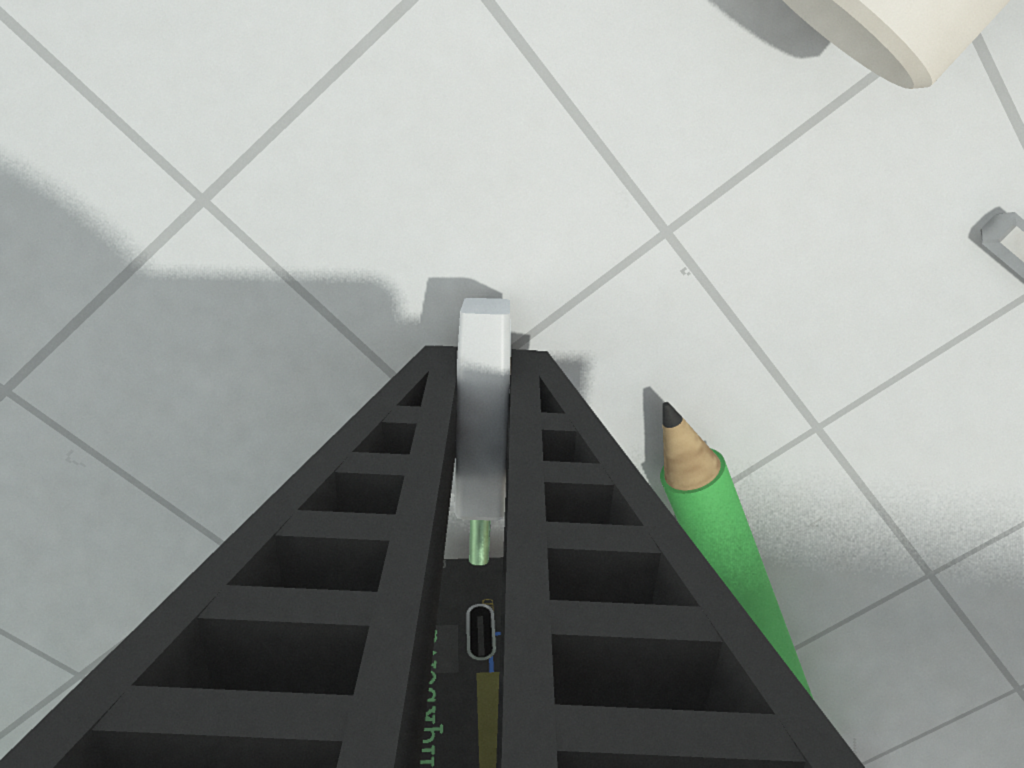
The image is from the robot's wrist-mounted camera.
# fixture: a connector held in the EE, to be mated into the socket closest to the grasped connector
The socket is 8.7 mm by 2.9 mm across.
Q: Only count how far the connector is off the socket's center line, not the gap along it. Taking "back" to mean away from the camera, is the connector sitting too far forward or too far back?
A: too far back

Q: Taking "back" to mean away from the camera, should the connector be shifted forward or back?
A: forward

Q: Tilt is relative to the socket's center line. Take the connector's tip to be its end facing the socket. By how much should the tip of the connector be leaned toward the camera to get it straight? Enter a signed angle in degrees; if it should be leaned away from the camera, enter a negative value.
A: -15°

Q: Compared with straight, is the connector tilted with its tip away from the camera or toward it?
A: It's tilted with its tip toward the camera.

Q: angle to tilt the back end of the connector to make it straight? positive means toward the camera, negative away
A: +15°

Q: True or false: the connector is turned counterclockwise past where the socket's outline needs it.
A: False

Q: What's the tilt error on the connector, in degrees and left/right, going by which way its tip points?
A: 2° left

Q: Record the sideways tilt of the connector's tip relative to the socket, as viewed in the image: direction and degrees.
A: Left, 2°
